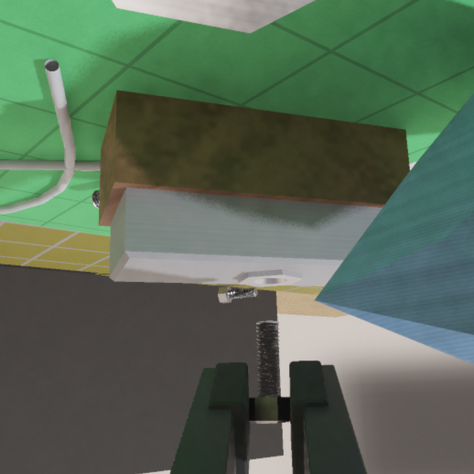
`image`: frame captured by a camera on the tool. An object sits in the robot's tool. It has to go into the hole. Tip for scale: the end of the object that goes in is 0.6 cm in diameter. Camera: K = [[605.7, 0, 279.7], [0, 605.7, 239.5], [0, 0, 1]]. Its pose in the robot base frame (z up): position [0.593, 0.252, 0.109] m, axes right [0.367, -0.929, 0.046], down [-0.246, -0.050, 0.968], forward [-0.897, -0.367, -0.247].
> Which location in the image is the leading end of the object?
(267, 322)
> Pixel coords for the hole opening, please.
(270, 281)
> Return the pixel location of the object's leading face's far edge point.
(267, 323)
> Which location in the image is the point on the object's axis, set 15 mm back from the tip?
(268, 383)
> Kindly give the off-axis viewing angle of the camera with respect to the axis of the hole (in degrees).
80
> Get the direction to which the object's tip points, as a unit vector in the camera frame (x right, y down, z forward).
[-0.03, -0.97, 0.25]
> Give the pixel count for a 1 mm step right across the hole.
3.9
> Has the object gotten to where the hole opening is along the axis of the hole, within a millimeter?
no
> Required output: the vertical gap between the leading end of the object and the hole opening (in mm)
10.8
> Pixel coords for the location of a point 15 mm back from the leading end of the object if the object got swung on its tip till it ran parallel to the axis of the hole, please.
(270, 383)
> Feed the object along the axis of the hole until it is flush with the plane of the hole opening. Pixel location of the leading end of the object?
(265, 279)
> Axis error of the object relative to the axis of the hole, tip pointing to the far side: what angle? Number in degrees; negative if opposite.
0
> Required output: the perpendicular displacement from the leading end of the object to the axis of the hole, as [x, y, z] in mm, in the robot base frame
[-1.6, -1.8, 0.0]
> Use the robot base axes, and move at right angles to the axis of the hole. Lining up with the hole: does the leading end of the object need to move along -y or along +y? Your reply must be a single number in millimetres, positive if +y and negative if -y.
-1.8
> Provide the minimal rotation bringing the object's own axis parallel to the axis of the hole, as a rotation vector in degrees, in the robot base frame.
[1, 0, 0]
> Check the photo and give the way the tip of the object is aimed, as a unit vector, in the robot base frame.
[0.01, -0.02, -1.00]
